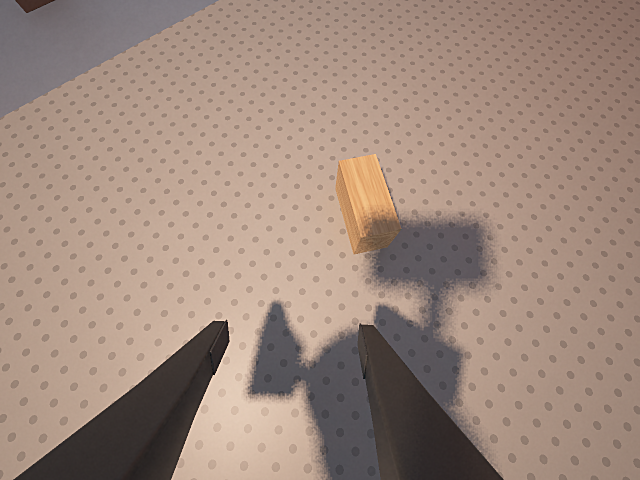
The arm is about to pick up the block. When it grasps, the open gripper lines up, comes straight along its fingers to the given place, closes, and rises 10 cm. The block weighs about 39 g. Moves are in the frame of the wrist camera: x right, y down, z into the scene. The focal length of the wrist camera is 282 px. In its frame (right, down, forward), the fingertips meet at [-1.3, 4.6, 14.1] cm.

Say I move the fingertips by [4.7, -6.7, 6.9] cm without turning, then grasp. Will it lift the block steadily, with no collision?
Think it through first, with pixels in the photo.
Open fingertips: [322, 211] and [409, 213]
Their height above the table: 2.0 cm
Way in: clear.
The fingers overlap it by 3.1 cm from their tips.
Width at the pads: 3.2 cm
Once gripped, the pads press on it head-on.
Weight: about 39 g
Center of mass: [364, 206]
The pads can hold that.
Answer: Yes.

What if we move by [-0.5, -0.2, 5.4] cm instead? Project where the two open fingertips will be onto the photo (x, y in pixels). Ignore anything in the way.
[246, 301] and [340, 304]

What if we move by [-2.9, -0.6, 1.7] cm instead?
[186, 309] and [302, 312]

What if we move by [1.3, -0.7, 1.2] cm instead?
[260, 309] and [379, 312]

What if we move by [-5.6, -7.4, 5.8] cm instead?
[175, 199] and [267, 201]

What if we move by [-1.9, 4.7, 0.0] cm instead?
[191, 424] and [321, 428]

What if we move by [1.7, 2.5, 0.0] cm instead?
[262, 379] and [391, 383]

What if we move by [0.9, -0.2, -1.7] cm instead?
[236, 339] and [384, 343]

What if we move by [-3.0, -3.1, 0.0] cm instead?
[169, 268] and [298, 271]
